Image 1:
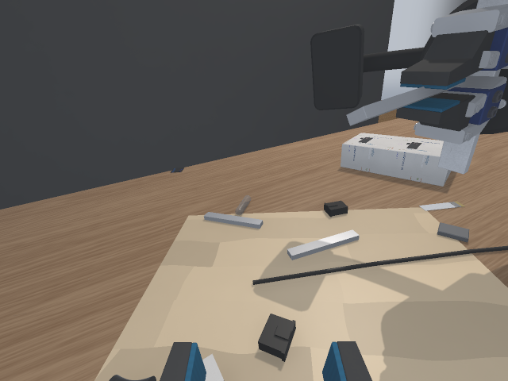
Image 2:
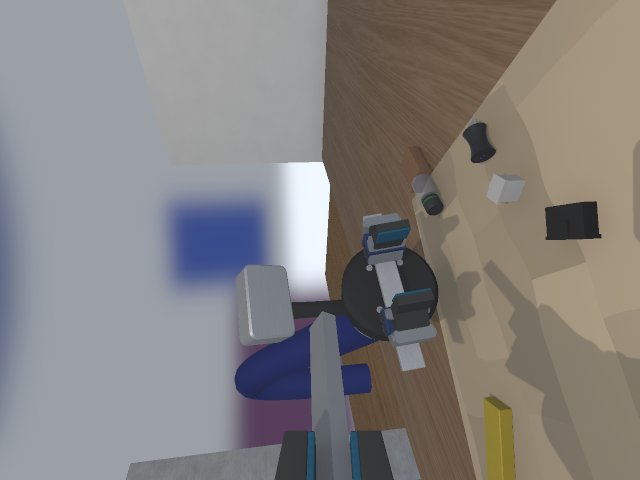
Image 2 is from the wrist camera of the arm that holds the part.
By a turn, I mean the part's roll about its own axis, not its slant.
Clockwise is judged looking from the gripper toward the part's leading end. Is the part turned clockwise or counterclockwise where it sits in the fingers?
clockwise

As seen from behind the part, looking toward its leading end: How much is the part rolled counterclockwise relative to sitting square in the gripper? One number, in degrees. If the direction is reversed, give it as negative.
-29.1

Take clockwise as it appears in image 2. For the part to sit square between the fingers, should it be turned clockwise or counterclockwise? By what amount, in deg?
counterclockwise, 29.1 degrees

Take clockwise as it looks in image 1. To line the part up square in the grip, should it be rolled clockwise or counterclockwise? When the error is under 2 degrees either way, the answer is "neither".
clockwise
